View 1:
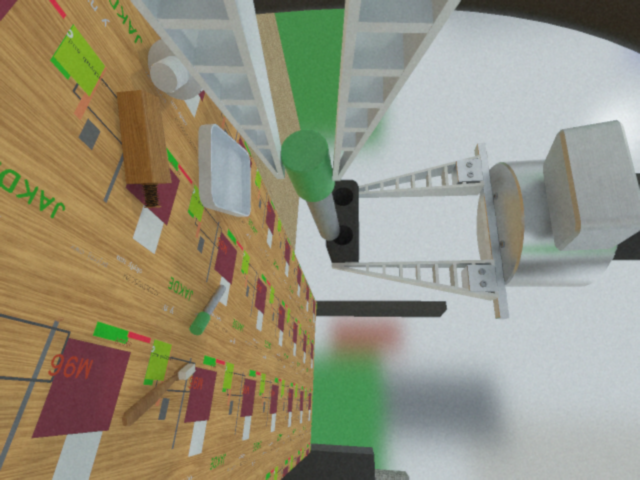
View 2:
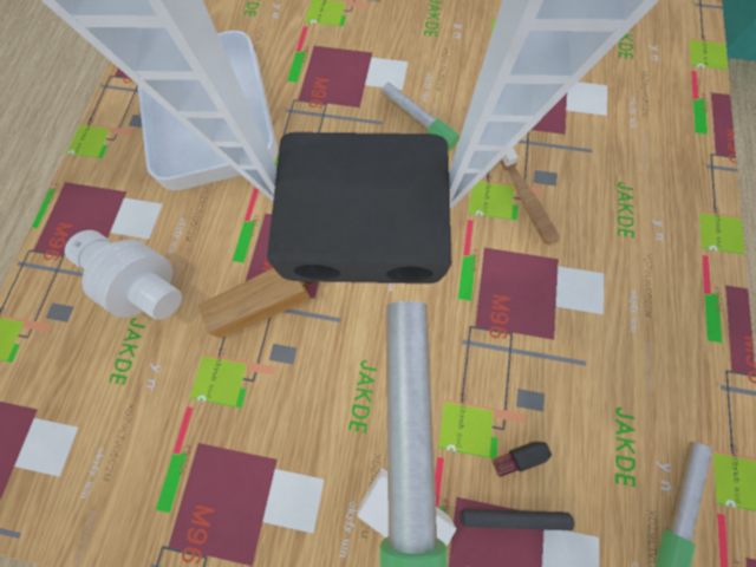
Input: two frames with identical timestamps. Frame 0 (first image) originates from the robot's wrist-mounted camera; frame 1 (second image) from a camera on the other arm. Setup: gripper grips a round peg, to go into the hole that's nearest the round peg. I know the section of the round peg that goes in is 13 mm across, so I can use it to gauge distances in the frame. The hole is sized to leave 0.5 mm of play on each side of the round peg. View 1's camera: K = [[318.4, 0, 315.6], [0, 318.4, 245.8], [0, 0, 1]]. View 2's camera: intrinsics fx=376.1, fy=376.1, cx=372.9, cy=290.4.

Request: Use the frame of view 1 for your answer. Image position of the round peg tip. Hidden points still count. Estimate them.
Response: x=329, y=230

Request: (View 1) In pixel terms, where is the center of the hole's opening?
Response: x=342, y=235

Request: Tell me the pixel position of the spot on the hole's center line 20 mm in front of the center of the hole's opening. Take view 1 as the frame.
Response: x=340, y=224

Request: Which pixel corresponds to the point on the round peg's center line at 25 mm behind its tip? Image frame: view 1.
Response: x=324, y=216

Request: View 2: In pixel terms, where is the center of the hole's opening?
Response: x=409, y=274

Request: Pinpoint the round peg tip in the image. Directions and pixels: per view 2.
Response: x=406, y=306

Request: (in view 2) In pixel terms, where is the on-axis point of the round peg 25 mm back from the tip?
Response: x=408, y=388

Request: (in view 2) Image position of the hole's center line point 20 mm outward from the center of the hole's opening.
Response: x=409, y=341

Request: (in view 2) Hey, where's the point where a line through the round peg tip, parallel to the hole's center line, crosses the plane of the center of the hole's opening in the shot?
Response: x=406, y=282

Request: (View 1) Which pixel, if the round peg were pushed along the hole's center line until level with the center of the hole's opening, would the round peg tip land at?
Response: x=330, y=234

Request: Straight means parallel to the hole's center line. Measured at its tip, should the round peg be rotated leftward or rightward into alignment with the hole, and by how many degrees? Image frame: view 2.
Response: Rightward, 2°

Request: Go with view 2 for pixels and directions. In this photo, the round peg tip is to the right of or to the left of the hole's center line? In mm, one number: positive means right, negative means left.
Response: -1.0

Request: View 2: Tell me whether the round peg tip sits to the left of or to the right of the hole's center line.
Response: left

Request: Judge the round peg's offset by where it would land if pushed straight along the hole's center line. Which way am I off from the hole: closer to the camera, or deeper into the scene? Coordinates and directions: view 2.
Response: Deeper into the scene.

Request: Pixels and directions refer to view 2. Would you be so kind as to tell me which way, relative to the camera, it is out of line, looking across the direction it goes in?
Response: Away from the camera
